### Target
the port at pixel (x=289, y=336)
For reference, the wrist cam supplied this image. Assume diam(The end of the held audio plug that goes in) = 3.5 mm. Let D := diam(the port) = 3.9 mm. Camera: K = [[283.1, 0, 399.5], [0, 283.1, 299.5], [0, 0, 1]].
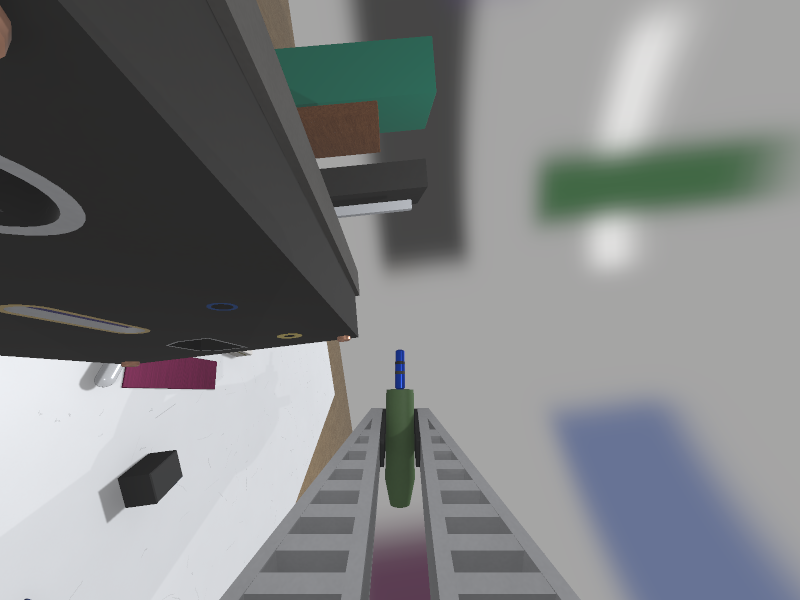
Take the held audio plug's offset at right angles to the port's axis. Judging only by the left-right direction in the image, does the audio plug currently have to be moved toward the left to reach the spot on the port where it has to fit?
Yes
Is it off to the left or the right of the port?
right
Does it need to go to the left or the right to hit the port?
left
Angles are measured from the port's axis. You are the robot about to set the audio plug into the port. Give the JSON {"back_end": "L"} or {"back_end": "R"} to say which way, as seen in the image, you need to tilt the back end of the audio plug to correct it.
{"back_end": "R"}
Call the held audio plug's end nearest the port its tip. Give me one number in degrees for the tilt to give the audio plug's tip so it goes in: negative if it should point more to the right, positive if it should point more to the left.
+7°
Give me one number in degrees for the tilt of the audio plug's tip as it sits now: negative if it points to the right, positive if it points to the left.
-7°
